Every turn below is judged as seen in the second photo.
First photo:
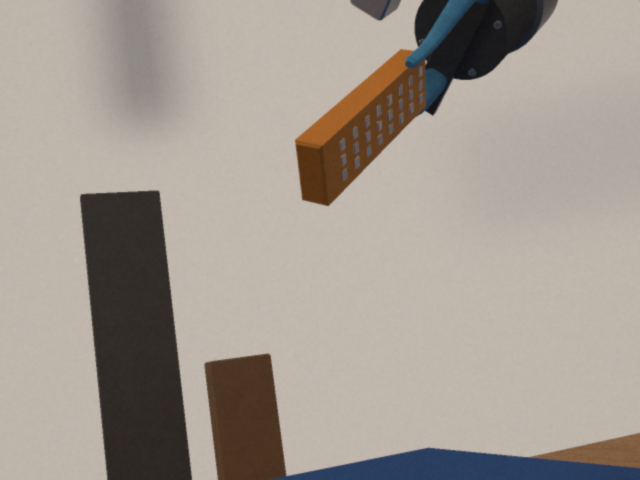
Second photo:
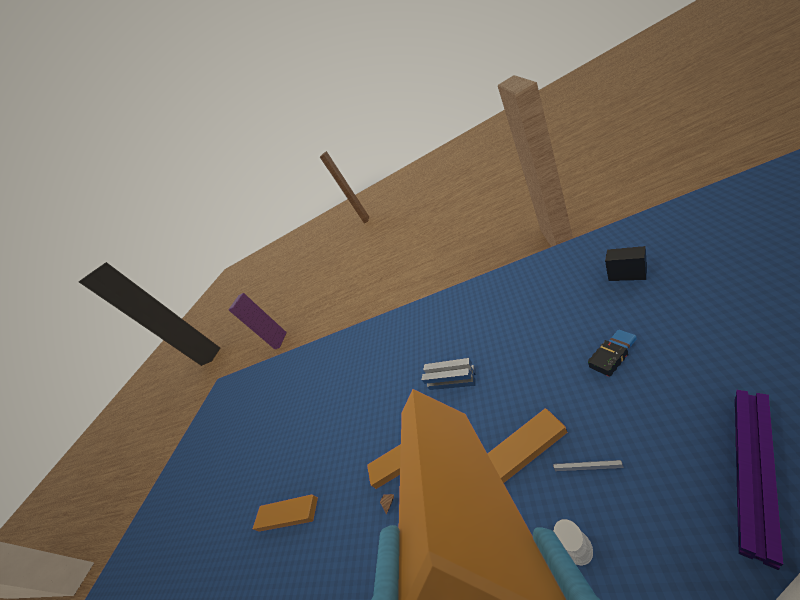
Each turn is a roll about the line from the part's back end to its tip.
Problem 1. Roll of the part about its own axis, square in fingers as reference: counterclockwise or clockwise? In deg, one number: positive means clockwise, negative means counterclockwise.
25.2

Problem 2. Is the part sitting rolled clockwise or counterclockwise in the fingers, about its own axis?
clockwise
